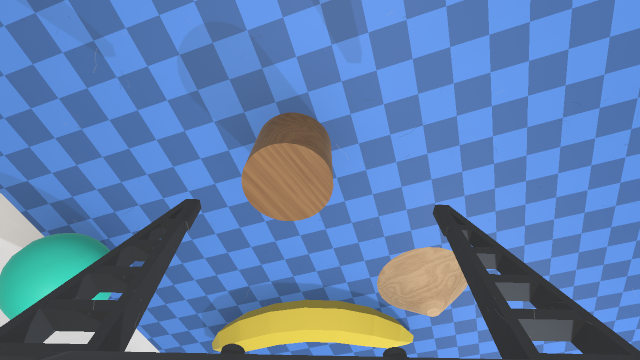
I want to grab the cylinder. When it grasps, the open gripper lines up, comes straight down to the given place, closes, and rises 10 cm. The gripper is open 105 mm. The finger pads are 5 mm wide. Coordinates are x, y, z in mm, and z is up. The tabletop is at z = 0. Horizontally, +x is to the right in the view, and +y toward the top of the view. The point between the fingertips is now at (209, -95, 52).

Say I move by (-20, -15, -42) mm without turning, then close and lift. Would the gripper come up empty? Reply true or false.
true

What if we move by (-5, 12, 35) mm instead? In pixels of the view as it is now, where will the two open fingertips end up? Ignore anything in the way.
(146, 235) and (457, 242)

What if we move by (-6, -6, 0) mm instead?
(190, 214) and (418, 219)

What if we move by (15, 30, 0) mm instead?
(223, 142) and (485, 148)
